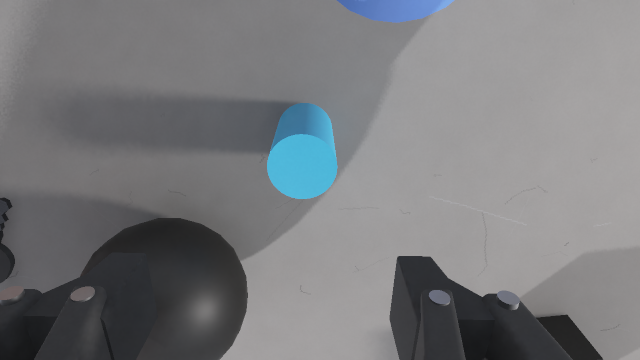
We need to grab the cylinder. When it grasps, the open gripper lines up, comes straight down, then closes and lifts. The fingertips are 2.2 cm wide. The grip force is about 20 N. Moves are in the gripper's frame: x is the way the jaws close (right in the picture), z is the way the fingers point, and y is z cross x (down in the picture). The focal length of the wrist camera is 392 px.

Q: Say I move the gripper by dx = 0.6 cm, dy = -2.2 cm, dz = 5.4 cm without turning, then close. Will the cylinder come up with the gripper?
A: Yes.

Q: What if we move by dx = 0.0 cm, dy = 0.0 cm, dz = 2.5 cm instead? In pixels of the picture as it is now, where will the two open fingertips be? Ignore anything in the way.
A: (180, 237) and (379, 240)

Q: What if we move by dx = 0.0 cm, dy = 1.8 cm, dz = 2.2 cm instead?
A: (184, 286) and (376, 288)

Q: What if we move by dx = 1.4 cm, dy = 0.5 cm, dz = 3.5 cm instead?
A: (228, 234) and (411, 236)

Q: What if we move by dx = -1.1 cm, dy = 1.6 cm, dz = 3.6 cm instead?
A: (163, 256) and (341, 258)
